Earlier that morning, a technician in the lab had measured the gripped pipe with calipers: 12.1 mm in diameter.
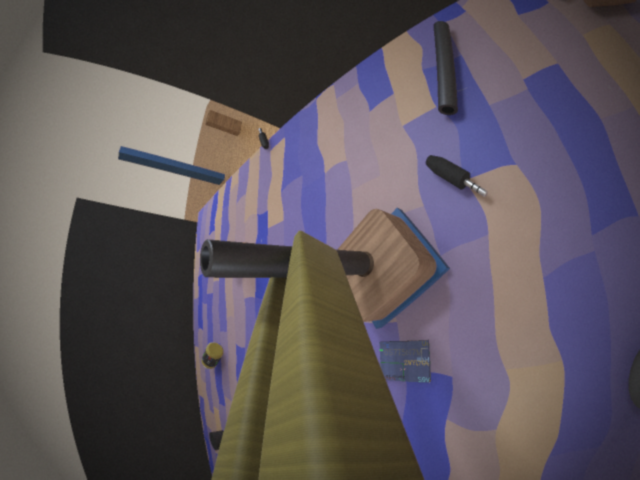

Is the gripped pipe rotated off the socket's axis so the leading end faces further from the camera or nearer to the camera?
further
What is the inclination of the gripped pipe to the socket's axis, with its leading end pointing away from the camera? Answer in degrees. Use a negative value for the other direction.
+3
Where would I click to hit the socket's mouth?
(363,264)
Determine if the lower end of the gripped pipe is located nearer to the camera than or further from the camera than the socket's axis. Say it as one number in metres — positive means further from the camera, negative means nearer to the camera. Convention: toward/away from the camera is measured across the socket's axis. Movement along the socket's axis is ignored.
-0.0003
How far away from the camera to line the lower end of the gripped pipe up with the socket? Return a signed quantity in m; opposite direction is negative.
+0.0003
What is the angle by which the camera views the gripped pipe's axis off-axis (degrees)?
37
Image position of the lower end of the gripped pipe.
(360,263)
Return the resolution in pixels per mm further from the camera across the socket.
1.5
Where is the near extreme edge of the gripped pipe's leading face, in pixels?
(370,264)
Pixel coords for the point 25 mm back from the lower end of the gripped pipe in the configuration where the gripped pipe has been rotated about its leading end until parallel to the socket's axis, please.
(324,258)
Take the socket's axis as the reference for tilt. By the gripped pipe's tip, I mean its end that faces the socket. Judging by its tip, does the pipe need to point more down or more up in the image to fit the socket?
down
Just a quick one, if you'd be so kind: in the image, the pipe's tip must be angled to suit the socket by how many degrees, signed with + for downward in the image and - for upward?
+4°
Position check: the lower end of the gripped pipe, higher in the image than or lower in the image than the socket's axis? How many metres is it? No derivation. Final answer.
0.0003 m higher
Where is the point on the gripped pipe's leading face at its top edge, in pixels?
(361,251)
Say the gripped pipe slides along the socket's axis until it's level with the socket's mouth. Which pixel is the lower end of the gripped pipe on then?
(364,263)
